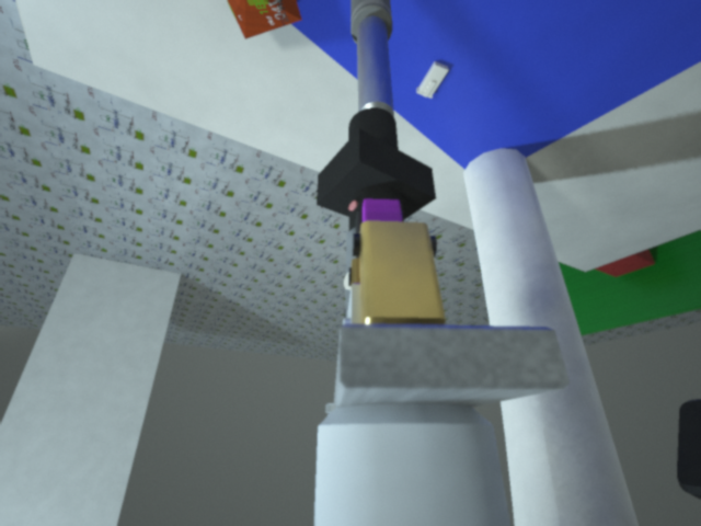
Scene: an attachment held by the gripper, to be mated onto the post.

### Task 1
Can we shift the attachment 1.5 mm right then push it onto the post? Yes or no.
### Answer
Yes. It's already straight, so go ahead.
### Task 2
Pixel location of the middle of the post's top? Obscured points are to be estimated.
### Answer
(376, 121)
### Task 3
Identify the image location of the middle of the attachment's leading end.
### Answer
(372, 127)
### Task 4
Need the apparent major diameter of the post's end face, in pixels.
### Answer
25
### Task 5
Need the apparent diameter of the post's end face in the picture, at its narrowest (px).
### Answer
21
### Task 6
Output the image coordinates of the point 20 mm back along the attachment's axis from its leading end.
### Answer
(374, 170)
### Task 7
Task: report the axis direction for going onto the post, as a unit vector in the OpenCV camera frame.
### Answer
[0.00, -0.89, 0.46]
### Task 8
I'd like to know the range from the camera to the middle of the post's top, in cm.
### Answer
13.3 cm
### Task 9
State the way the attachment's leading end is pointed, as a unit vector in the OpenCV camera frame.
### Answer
[0.00, -0.90, 0.43]
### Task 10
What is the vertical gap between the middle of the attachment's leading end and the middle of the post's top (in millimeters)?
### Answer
3.1
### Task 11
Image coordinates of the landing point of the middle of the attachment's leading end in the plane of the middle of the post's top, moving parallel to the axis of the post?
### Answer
(372, 121)
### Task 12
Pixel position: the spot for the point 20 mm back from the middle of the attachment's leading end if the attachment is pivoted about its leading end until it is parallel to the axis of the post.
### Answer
(374, 169)
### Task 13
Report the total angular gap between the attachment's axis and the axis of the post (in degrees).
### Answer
1.6
